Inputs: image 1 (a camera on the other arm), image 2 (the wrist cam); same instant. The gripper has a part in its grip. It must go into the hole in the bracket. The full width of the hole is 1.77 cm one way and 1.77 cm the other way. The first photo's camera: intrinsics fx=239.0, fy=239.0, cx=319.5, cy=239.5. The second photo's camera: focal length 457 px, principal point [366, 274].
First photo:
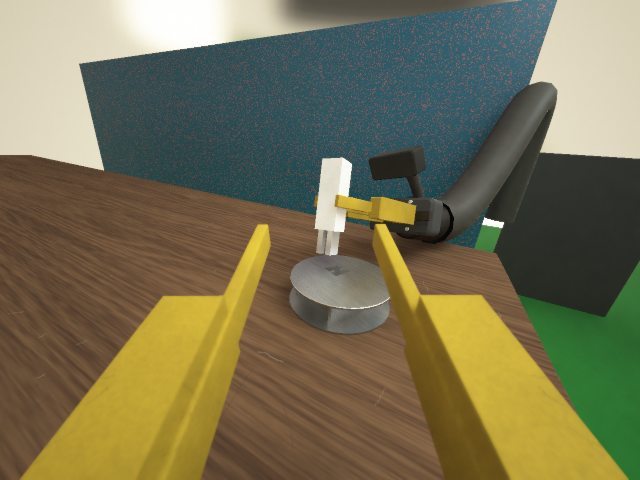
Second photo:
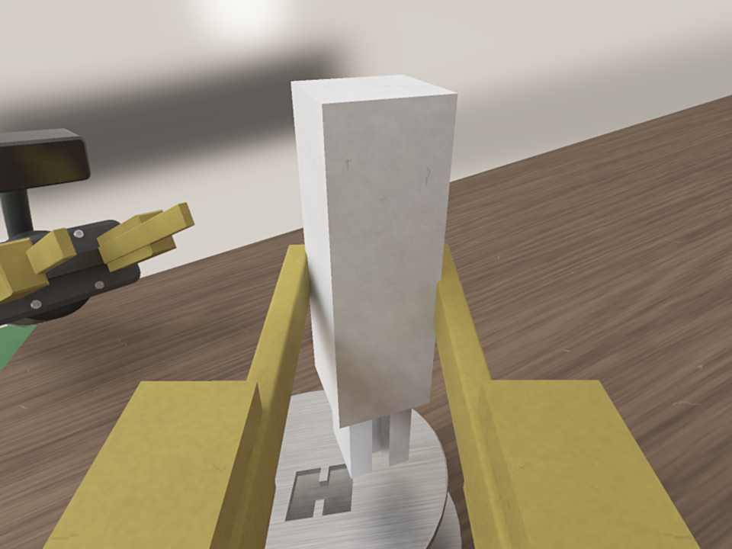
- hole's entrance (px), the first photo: [337, 269]
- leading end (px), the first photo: [326, 253]
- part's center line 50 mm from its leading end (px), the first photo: [332, 203]
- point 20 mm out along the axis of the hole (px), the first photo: [339, 250]
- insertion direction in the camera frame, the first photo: [-0.08, 0.93, 0.36]
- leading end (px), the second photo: [369, 446]
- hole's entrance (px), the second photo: [321, 490]
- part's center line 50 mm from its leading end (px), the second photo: [369, 290]
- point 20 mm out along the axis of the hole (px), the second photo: [302, 430]
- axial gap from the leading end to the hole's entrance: 10.6 mm
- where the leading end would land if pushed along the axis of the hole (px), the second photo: [378, 477]
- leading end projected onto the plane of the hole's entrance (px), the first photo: [325, 263]

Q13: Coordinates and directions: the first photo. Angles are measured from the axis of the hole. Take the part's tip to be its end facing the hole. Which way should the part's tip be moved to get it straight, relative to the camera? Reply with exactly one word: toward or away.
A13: away

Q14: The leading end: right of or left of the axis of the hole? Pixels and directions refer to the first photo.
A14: left

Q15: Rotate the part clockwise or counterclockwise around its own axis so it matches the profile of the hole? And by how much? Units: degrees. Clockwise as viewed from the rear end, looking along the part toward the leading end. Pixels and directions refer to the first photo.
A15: clockwise, 20 degrees

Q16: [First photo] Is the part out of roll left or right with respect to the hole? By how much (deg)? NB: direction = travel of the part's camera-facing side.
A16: right, 20 degrees

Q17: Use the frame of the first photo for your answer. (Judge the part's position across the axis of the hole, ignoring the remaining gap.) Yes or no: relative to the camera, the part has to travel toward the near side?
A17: Yes

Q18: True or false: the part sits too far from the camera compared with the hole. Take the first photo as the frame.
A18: True

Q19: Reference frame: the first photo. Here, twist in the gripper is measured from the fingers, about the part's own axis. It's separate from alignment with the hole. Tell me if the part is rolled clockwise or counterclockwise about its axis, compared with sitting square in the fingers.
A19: counterclockwise

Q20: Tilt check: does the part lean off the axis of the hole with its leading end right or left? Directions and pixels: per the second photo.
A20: left

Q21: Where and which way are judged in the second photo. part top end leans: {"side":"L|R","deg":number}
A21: {"side":"R","deg":9}
